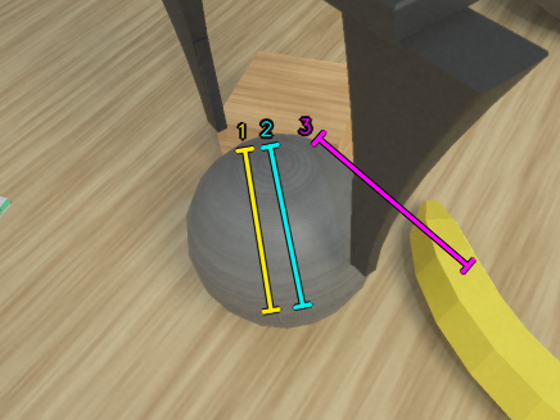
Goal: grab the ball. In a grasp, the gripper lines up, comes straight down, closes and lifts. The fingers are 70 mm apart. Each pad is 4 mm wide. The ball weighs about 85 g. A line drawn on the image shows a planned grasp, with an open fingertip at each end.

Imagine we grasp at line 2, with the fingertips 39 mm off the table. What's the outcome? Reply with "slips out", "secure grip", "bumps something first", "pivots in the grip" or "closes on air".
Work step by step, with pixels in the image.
Open fingertips: [270, 146] and [302, 305]
Way in: clear.
The fingers overlap it by 26 mm from their tips.
Width at the pads: 62 mm
Once gripped, the pads press on it about 10° from head-on.
Weight: about 85 g
Center of mass: [284, 231], 3 mm horizontally from the middle of where it's gripped
The pads can hold that.
Answer: secure grip
